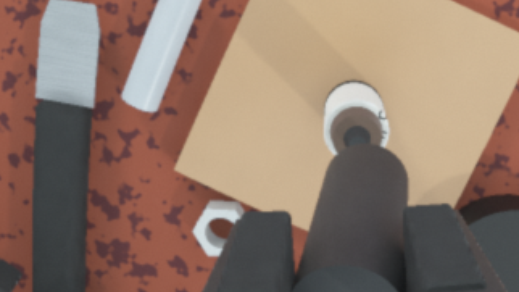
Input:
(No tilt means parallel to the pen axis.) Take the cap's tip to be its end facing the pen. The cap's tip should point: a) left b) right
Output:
a

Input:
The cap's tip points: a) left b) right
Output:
b

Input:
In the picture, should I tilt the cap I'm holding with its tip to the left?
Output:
Yes

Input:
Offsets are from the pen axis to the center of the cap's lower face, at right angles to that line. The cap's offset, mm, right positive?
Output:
1.0 mm

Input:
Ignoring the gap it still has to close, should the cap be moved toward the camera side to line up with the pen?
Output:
Yes

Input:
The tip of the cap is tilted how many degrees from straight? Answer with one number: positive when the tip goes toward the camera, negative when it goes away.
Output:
+5°

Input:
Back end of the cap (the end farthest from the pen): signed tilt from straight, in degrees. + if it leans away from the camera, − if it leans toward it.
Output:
5°
